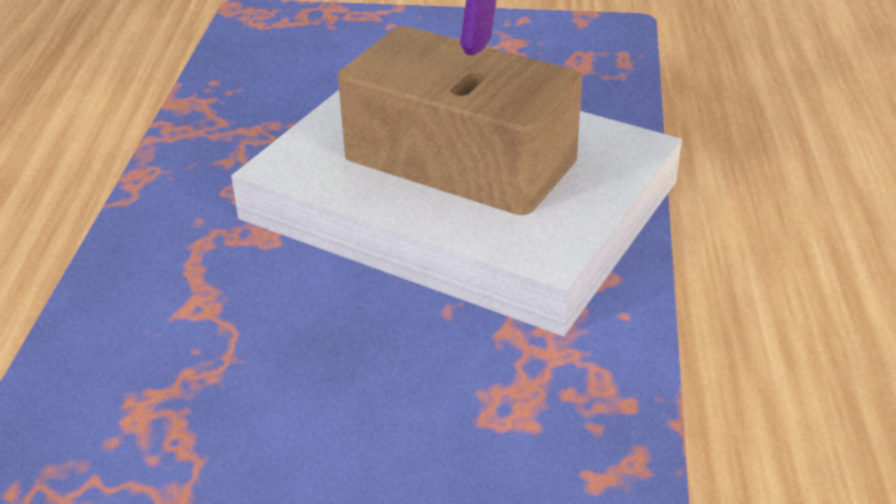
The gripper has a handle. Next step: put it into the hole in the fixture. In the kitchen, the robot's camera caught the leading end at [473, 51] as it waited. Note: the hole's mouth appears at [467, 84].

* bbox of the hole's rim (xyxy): [450, 73, 484, 95]
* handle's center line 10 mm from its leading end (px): [477, 24]
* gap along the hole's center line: 11 mm
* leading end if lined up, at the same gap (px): [467, 56]
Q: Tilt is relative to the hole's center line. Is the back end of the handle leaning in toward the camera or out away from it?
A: away
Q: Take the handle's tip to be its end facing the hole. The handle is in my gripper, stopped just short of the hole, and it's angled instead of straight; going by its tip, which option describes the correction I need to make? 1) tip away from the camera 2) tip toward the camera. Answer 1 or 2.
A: 1
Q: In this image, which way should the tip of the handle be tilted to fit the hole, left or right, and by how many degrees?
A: Right, 8 degrees
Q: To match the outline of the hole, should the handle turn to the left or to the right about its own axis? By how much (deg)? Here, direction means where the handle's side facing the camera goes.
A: right, 1°
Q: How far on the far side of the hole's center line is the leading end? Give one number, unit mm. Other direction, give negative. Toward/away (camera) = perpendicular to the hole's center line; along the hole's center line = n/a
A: 4
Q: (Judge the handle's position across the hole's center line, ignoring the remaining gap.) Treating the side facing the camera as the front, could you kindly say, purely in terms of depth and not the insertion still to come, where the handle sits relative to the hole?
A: Behind it
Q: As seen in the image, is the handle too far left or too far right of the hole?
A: Too far right
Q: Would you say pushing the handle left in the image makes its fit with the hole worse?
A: No
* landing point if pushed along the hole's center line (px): [474, 78]
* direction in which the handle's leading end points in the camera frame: [-0.12, 0.84, 0.53]
